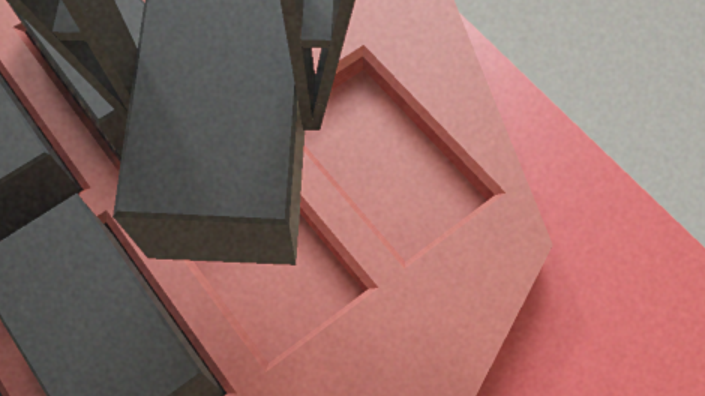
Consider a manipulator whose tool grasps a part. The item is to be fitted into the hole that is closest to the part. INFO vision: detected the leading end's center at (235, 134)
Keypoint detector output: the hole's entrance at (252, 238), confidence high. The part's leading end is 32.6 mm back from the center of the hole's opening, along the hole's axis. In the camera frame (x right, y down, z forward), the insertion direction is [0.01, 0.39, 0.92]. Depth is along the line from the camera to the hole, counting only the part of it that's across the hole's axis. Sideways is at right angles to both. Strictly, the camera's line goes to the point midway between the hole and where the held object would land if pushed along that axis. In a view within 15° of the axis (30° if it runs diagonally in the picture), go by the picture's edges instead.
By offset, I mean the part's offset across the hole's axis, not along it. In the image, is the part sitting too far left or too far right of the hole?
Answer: Right
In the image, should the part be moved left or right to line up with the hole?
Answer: Left
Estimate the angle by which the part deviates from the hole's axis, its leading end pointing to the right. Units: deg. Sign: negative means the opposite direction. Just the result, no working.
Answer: -1.8
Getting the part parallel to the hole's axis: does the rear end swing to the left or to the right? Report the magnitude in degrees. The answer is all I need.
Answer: left, 1.8°
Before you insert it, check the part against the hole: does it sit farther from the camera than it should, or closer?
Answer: Farther
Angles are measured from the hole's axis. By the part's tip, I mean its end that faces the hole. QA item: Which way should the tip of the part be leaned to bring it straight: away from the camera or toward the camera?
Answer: The tip should be leaned 6.8° toward the camera.
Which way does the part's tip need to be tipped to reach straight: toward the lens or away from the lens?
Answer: Toward the lens, by 6.8°.
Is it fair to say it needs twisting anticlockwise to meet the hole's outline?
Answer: Yes
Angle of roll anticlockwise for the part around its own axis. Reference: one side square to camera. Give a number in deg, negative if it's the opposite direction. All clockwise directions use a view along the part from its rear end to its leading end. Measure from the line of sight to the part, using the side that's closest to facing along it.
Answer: -19.2
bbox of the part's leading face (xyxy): [153, 18, 308, 262]
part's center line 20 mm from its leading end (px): (217, 71)
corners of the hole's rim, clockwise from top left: (143, 193), (239, 131), (368, 286), (267, 361)
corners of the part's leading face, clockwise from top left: (183, 18), (308, 26), (292, 262), (153, 256)
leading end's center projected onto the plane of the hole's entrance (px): (266, 218)
